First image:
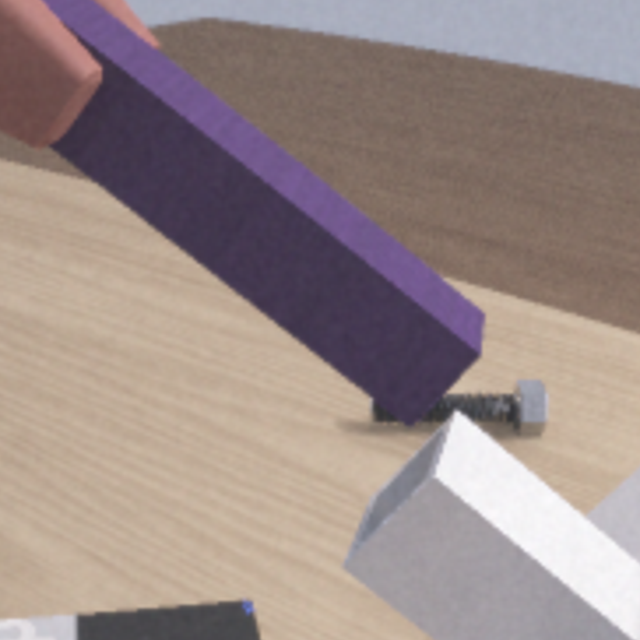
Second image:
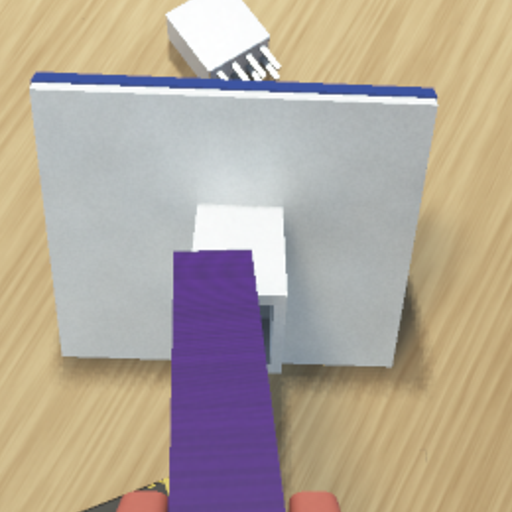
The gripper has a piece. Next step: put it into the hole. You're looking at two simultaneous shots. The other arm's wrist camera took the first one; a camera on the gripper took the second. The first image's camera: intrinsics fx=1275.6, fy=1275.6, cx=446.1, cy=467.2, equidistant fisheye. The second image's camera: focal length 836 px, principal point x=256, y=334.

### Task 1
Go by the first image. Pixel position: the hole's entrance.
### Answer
x=400, y=487

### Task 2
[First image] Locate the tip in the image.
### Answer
x=450, y=371

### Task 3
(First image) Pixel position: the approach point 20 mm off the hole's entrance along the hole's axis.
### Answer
x=288, y=395

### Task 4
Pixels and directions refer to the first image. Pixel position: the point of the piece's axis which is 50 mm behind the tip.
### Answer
x=157, y=138

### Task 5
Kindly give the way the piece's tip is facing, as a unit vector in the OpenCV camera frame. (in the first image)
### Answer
[0.76, 0.59, 0.27]

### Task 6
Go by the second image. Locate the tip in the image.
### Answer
x=214, y=281

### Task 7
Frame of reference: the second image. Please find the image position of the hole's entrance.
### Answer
x=236, y=334

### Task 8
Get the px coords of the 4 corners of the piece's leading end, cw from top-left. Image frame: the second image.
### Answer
x=173, y=250, x=251, y=247, x=252, y=311, x=178, y=314

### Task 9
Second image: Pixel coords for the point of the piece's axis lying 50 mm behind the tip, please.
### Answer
x=224, y=474

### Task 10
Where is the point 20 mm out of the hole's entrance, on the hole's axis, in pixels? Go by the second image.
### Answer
x=233, y=398

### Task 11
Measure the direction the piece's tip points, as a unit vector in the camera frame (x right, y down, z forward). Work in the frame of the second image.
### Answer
[-0.07, -0.59, 0.80]

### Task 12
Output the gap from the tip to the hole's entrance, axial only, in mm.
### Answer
5.6 mm

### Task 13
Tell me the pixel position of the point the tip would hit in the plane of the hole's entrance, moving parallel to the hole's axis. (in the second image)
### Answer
x=215, y=266

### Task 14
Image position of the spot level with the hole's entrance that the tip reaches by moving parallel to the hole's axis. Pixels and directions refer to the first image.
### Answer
x=480, y=397

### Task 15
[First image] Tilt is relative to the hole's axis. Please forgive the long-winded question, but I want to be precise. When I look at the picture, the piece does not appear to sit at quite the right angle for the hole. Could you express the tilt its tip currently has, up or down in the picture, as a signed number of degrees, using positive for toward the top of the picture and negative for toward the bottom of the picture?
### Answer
+1.6°

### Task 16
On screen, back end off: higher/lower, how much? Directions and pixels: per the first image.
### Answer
Lower, 1.6°

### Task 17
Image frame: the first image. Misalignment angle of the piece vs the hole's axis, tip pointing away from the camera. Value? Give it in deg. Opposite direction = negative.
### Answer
+3.6

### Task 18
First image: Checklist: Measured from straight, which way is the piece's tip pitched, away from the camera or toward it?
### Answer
The tip is pitched 3.6° away from the camera.

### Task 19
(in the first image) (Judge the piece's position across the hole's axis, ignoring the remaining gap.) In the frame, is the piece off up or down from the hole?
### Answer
up

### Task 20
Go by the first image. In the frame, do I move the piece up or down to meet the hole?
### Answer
down

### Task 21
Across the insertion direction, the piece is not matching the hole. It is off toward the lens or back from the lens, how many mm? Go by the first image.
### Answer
Toward the lens, 3.1 mm.

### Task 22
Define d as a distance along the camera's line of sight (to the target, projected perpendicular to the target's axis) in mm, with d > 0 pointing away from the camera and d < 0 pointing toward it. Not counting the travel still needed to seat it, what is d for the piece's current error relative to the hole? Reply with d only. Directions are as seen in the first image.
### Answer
-3.1

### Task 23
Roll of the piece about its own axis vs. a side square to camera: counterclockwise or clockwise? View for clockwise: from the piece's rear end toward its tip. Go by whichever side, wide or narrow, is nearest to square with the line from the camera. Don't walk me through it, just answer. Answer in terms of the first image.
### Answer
Clockwise

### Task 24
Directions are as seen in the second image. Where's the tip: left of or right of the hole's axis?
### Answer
Left

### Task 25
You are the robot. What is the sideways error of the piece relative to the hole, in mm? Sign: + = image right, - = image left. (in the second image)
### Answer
-4.8 mm
